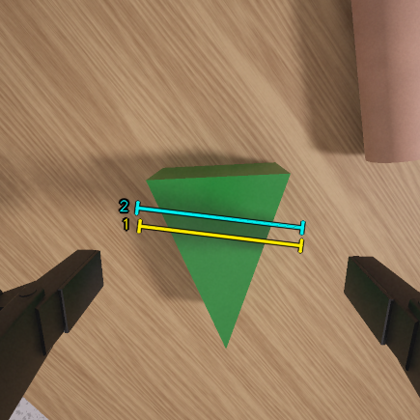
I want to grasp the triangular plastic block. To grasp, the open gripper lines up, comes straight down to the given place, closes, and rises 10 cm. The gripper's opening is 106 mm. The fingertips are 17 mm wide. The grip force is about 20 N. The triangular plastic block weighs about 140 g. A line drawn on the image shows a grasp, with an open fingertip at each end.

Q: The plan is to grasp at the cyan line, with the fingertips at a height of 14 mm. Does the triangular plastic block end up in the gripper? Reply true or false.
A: true
